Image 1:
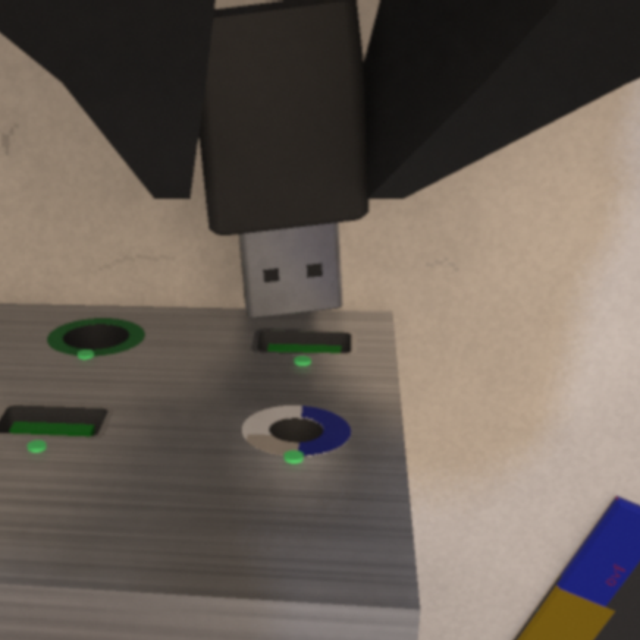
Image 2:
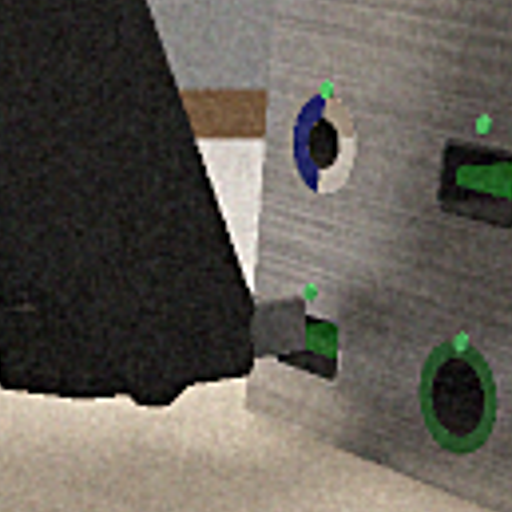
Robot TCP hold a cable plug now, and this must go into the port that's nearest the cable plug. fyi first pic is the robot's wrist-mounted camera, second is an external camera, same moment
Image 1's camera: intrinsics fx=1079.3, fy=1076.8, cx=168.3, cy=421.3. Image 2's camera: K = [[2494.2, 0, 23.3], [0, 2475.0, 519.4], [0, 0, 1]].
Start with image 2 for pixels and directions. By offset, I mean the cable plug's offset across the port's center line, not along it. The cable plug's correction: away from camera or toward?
Away from the camera.
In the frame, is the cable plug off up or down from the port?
up
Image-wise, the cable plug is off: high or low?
High
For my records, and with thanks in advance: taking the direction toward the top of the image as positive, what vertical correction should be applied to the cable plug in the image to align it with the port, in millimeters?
-3.1 mm
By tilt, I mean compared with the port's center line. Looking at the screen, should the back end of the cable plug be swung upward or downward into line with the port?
upward
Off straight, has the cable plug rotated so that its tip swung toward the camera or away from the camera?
Away from the camera
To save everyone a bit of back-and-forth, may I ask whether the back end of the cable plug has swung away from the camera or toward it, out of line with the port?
Toward
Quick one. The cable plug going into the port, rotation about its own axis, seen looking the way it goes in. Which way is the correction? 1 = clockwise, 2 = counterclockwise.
1
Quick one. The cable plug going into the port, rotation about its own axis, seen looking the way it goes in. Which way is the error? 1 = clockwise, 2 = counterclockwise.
2
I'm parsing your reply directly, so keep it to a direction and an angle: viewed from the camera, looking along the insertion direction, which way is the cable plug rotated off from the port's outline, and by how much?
counterclockwise 9°
